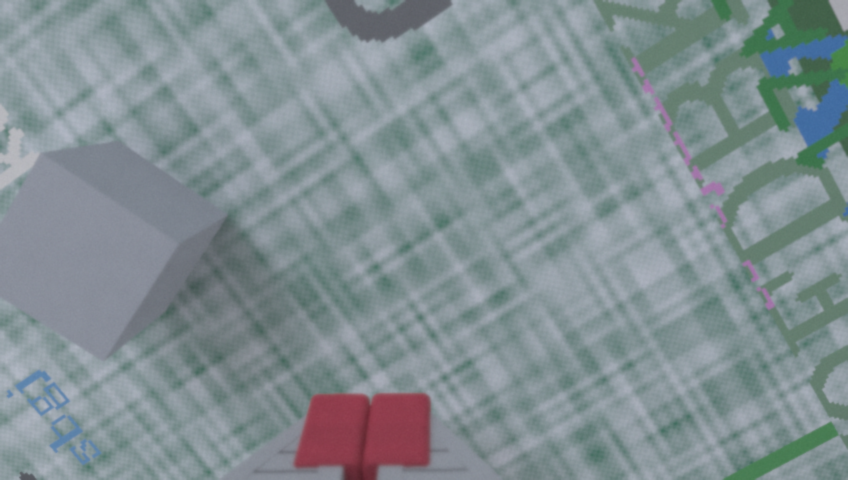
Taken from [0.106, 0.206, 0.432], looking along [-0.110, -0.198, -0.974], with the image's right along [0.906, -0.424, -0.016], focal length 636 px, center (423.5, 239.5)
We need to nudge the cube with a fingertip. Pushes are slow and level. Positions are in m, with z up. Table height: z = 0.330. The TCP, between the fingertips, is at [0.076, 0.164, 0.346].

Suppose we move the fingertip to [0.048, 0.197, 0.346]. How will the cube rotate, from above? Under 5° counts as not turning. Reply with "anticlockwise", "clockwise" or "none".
clockwise
